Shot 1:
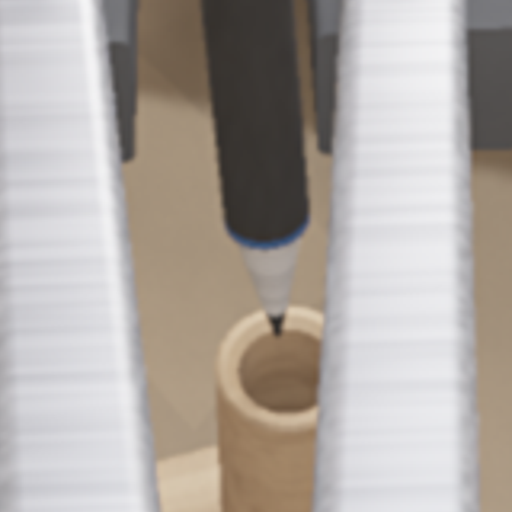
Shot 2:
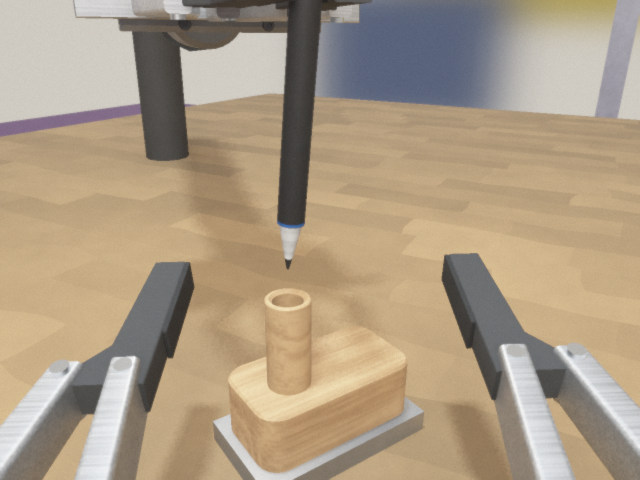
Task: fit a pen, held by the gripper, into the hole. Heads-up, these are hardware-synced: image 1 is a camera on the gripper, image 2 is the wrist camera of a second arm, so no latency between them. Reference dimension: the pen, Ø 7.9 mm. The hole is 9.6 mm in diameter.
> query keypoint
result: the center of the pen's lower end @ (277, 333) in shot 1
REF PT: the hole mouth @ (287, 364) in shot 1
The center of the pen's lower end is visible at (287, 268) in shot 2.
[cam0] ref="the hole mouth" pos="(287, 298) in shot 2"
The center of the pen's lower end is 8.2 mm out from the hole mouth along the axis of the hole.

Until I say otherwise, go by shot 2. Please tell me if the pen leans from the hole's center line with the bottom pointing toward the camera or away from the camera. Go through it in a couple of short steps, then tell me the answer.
If it were straight, the pen would be seen about 66° from end-on
It's seen about 62° from end-on
Its rear end leans 66 - 62 = 4° toward the camera, so its bottom points away from the camera
Final answer: away
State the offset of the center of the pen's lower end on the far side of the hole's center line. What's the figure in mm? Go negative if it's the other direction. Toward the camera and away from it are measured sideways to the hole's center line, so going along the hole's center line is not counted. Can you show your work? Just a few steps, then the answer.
Shot 2: bottom at (287, 268), hole at (287, 298)
Shot 1: bottom at (277, 333), hole at (287, 364)
Let g be the gap along the axis, d the offset away from shot 2's camera, and s the offset to the right in shot 2
s ≈ 0.1 mm
In shot 2 it looks 8.6 mm out along the axis: 0.89 g + 0.46 d = 8.6
In shot 1 it looks 2.7 mm out along the axis: 0.6 g - 0.78 d + 0.19 s = 2.7
Solving: g = 8.2 mm, d = 2.9 mm
Final answer: 2.9
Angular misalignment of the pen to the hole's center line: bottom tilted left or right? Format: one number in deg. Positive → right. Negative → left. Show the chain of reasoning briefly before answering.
Bottom at (287, 268)
50 mm back along its center line: (299, 95)
If it were straight, that would be at (284, 93)
The difference has a component of 14.4 px right
At about 3.89 px/mm, that's 14.4 / 3.89 = 3.7 mm
Its rear end leans asin(3.7 / 50) = 4° that way, so its bottom points left
Final answer: -4
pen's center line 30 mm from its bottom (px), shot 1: (254, 86)
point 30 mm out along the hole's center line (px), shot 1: (284, 147)
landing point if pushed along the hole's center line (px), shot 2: (288, 293)
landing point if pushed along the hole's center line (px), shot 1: (278, 390)
